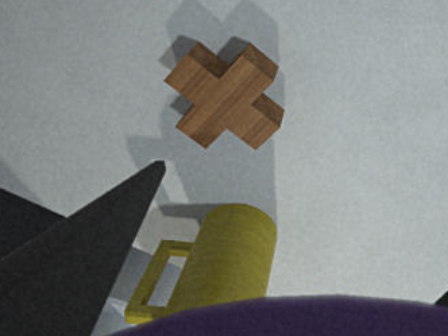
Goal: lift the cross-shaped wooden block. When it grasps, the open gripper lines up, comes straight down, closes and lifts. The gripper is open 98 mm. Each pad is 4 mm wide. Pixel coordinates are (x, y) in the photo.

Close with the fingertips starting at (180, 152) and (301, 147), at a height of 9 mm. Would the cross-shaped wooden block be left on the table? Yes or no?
Yes
